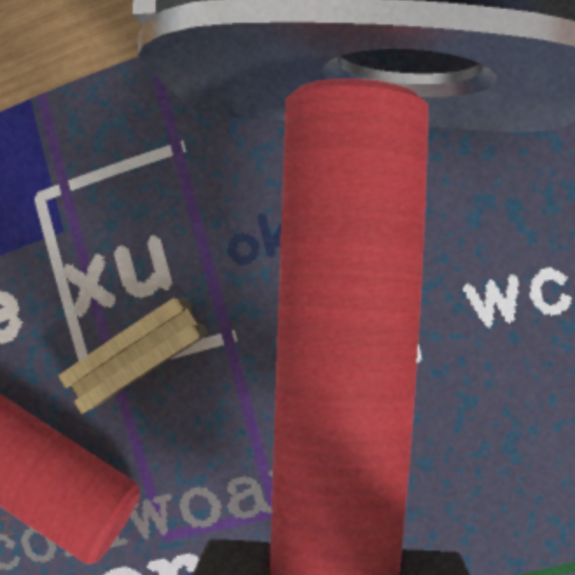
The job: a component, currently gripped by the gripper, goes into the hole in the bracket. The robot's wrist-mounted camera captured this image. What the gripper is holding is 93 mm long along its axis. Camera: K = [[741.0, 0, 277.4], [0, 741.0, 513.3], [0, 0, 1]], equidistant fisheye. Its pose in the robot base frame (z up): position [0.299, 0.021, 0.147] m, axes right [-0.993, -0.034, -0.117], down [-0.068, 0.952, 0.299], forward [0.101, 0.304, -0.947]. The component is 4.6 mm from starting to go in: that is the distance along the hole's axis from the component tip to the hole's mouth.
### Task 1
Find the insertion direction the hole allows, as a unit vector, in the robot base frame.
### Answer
[0.00, -1.00, 0.00]

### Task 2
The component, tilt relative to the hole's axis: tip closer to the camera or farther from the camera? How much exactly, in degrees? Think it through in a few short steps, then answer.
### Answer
Tip at (357, 94)
50 mm back along its center line: (342, 443)
If it were straight, that would be at (342, 443)
The difference has a component of 0.0 px farther from the camera
At about 1.47 px/mm, that's 0.0 / 1.47 = 0.0 mm
Its tail end leans asin(0.0 / 50) = 0° that way
Answer: 0°

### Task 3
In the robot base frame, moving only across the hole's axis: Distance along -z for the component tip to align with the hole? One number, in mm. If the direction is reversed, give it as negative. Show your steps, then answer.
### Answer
Move right ≈ 7.3 mm, along [-1.00, 0.00, 0.01]
Move farther from the camera ≈ 4.3 mm, along [-0.01, 0.00, -1.00]
z: 7.3 × 0.01 + 4.3 × -1.0 = -4.2 mm
Answer: 4.2

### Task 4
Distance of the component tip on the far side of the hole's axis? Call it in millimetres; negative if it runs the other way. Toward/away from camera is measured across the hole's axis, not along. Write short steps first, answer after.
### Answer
Tip at (357, 94), hole at (409, 75)
Gap along the axis ≈ 4.6 mm
Pushed straight in, it lands at (358, 64)
Its miss has a component of 8.4 px closer to the camera
Scale that way ≈ 1.95 px/mm
Offset = 8.4 / 1.95 = 4.3 mm
Answer: -4.3

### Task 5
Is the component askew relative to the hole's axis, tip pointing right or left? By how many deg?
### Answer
0°

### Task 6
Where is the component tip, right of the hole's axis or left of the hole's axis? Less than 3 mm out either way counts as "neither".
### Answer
Left

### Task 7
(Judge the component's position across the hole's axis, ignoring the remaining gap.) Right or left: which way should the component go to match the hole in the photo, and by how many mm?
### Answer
Right, 7.3 mm

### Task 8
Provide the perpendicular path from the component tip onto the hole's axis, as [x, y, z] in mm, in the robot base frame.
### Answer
[-7.3, 0.0, -4.2]
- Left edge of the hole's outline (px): (336, 72)
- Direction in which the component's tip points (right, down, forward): [0.03, -0.95, -0.30]
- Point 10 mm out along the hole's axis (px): (407, 139)
